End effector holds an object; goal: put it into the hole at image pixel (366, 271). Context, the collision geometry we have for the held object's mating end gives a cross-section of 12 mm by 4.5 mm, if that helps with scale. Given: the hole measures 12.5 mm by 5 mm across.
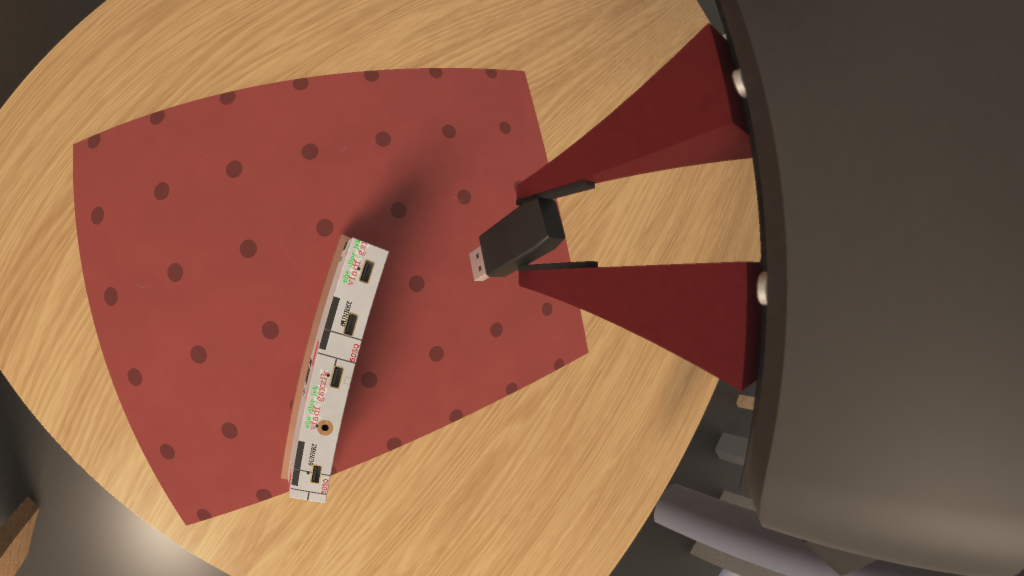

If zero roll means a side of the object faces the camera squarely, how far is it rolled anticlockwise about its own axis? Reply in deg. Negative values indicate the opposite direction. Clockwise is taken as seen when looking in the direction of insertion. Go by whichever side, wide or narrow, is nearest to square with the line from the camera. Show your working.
Across its tip, its midline runs from (473, 253) to (478, 281)
Square to the camera, that would run from (467, 255) to (483, 279)
So it's rolled about 28° clockwise
Final answer: -28
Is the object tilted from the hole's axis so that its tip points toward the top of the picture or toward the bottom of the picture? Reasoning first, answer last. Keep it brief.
Tip at (475, 267)
30 mm back along its center line: (521, 237)
If it were straight, that would be at (517, 264)
The difference has a component of 27.4 px toward the top of the picture
At about 2.88 px/mm, that's 27.4 / 2.88 = 9.5 mm
Its rear end leans asin(9.5 / 30) = 18° that way, so its tip points toward the bottom of the picture
Final answer: down
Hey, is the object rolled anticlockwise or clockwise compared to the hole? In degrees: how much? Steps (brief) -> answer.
Across its tip, its midline runs from (473, 253) to (478, 281)
Matched to the hole, that would run from (477, 254) to (474, 280)
So it's rolled about 20° anticlockwise
Final answer: anticlockwise, 20°
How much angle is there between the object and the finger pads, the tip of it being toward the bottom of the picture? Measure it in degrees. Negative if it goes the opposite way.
+18
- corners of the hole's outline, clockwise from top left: (366, 260), (373, 263), (367, 282), (359, 280)
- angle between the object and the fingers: 19°
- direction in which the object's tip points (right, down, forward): [-0.59, 0.31, 0.74]
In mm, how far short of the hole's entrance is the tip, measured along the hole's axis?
Can't tell exactly from nearly end-on: probably 74 to 98 mm. A look from the side would settle it.
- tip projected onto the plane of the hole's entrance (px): (409, 272)
